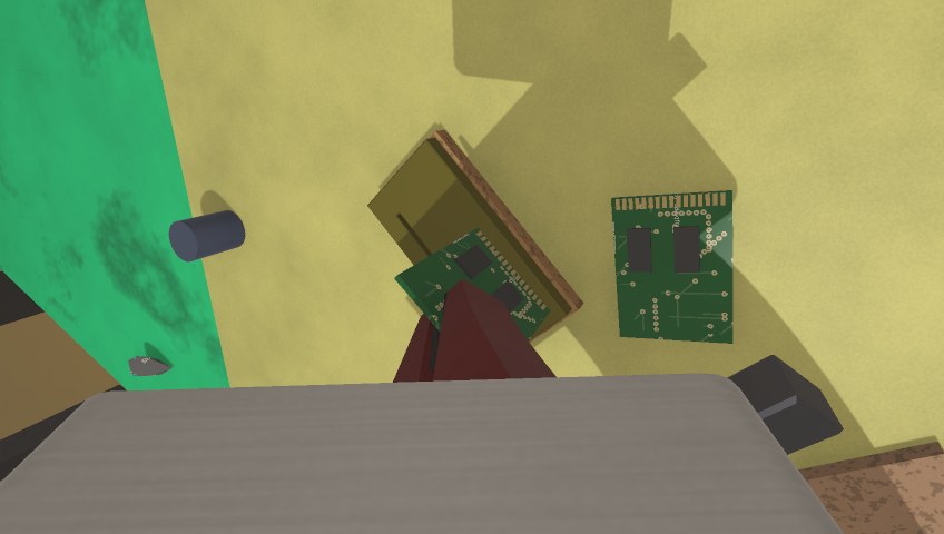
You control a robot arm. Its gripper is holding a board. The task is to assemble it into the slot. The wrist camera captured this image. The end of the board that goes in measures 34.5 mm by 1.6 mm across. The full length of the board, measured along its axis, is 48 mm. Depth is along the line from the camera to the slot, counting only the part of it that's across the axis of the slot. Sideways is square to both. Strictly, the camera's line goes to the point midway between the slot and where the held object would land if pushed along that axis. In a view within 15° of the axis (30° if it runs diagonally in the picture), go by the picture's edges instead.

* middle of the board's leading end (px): [512, 270]
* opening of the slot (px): [426, 251]
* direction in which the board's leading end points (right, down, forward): [0.40, -0.30, 0.86]
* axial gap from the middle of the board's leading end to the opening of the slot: 11.1 mm
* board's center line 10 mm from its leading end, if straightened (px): [499, 280]
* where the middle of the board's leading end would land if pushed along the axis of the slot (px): [525, 260]
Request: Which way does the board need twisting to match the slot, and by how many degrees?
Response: Clockwise, 1.9°
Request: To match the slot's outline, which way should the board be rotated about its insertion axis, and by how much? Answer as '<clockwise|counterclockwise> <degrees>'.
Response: clockwise 1.9
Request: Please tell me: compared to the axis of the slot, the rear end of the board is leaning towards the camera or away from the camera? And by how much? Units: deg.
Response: 1.6 degrees towards
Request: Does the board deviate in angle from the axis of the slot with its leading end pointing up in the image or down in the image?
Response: up
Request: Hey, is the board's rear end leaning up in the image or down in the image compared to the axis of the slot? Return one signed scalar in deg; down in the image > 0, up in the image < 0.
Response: +1.8
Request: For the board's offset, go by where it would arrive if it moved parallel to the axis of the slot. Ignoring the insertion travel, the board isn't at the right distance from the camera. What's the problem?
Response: It's too close to the camera.
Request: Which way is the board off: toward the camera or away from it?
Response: Toward the camera, 32.3 mm.
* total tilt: 2.4 degrees
